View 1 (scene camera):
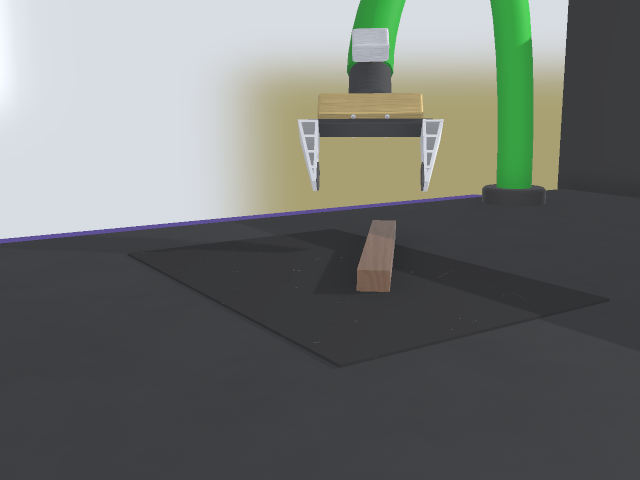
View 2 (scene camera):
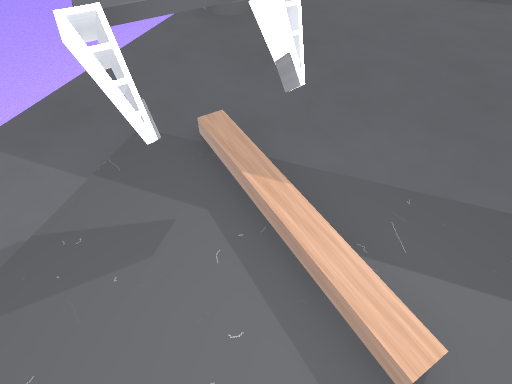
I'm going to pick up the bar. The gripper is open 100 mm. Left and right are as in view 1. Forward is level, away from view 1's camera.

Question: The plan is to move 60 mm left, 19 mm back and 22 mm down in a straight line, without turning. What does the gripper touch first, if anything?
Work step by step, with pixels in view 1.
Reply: Path of the gripper's tip: (369, 186) to (307, 211)
Height above the table: 61 mm to 39 mm
Nothing is in the way.
Answer: Nothing
